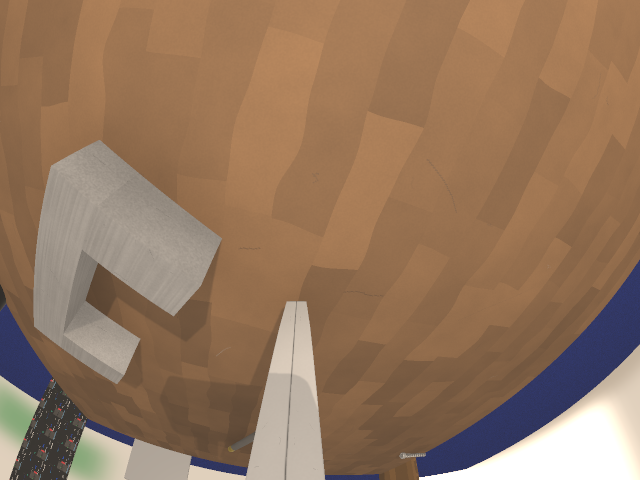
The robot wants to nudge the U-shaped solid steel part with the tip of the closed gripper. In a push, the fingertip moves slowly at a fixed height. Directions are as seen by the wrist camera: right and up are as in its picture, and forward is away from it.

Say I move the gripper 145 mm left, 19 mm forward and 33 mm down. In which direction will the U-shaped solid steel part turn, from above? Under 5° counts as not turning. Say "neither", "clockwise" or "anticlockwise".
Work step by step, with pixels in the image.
The push goes from (297, 310) to (100, 334).
In the image, it goes mostly left.
The center of mass is at (86, 284). Projected to the push's height, it's at (96, 271).
The push's line passes below the center of mass.
Pushing left, below the center of mass, turns it clockwise.
Answer: clockwise
